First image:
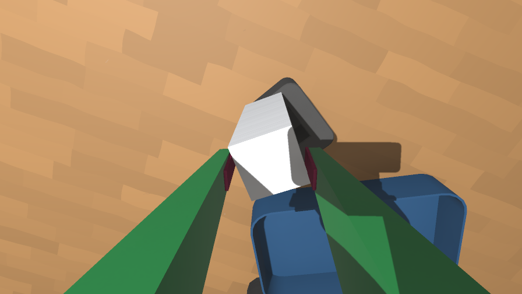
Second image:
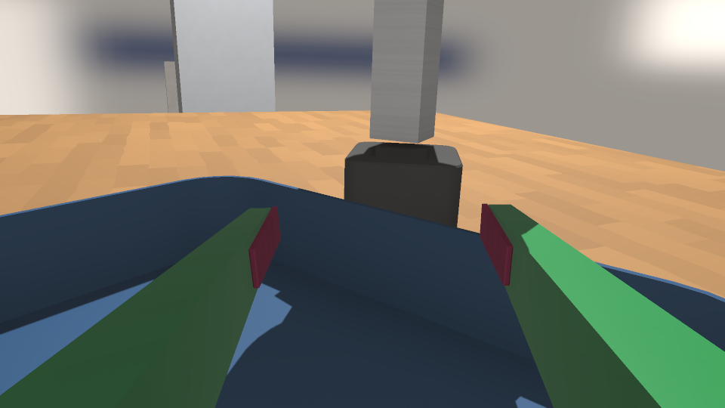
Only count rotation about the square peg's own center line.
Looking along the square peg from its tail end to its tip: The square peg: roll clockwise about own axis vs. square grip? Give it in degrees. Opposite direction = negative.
-19

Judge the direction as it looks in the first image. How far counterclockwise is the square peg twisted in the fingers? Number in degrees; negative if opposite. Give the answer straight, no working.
+19

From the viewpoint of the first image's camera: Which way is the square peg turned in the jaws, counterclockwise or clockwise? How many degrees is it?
19° counterclockwise

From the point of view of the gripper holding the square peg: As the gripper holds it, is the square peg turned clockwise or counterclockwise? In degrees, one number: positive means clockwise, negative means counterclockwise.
-19
